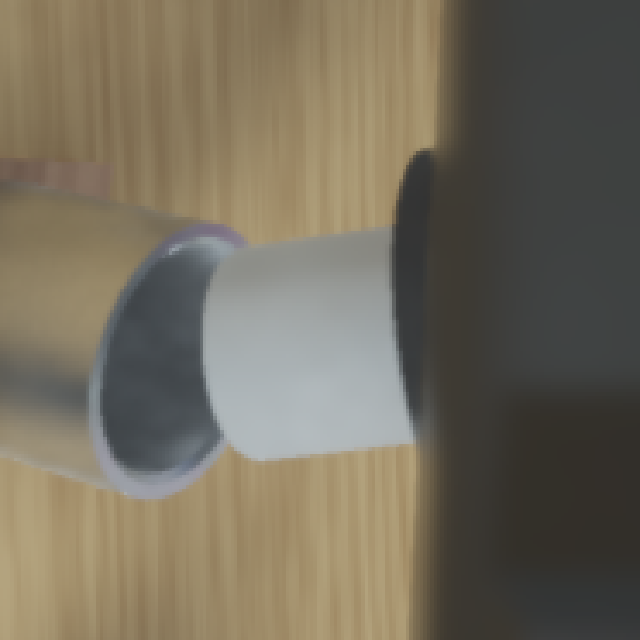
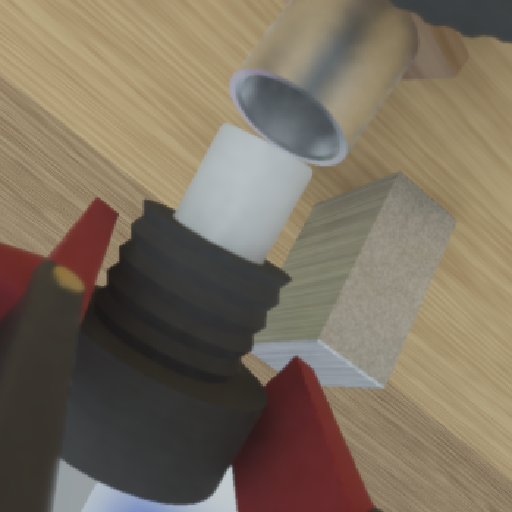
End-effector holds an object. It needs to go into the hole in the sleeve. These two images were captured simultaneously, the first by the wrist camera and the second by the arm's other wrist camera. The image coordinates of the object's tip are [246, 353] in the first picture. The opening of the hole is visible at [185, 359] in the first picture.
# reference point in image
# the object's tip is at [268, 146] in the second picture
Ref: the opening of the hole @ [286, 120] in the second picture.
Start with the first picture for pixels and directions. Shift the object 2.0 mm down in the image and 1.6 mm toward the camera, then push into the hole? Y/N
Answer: No. Swing the object's back end 19.7° down in the image and 8.4° toward the camera, pivoting on its leading end. Then make that move, and push it straight in.

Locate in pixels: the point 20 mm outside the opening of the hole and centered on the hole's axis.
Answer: [357, 404]

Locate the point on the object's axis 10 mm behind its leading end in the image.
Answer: [342, 340]

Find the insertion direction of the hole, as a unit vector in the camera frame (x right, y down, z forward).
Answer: [-0.90, -0.12, 0.42]

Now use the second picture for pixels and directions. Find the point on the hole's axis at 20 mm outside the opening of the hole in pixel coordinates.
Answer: [228, 198]

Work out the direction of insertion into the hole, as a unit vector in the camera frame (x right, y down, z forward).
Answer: [0.58, -0.80, 0.17]

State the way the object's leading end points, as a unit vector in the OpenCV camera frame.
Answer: [0.47, -0.87, -0.17]

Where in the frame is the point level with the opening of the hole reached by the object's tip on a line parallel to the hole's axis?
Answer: [284, 125]

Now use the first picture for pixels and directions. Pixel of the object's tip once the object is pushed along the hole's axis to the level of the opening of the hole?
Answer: [201, 341]
